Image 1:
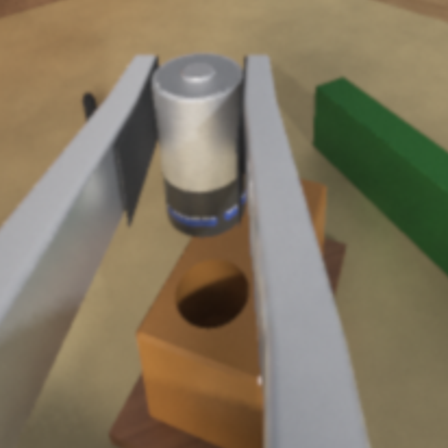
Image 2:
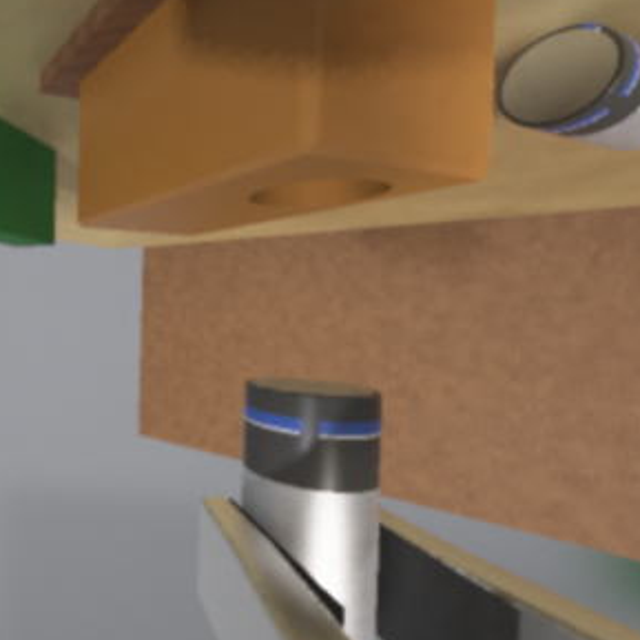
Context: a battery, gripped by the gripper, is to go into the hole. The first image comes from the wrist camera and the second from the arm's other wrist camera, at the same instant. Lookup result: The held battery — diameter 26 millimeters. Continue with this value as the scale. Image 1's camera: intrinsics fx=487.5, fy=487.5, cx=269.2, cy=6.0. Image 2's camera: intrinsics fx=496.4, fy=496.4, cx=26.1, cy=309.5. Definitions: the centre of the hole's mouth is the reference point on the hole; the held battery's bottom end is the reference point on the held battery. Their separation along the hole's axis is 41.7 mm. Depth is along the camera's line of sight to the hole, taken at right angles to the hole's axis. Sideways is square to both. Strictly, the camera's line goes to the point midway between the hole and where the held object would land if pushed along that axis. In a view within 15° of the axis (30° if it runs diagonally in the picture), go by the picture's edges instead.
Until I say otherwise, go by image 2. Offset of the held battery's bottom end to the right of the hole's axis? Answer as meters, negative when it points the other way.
0.000
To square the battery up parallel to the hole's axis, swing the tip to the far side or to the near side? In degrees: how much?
0.0°
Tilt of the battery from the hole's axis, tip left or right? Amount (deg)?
0.0°
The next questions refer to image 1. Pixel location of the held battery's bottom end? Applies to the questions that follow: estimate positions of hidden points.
(206, 205)
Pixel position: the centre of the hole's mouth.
(212, 291)
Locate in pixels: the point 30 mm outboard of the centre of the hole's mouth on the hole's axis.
(208, 231)
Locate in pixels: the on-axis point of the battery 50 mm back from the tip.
(197, 74)
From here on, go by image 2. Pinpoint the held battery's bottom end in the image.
(309, 385)
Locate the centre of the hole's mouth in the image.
(315, 194)
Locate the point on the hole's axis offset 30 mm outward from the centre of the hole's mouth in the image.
(311, 332)
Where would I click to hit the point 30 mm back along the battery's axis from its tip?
(305, 522)
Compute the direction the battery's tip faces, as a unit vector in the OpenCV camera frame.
[0.02, -1.00, -0.01]
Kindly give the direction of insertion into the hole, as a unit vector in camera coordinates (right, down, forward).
[0.02, -1.00, -0.01]
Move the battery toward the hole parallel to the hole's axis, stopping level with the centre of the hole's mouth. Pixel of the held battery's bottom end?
(315, 194)
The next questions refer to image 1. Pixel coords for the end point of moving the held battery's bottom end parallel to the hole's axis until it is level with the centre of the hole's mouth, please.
(212, 292)
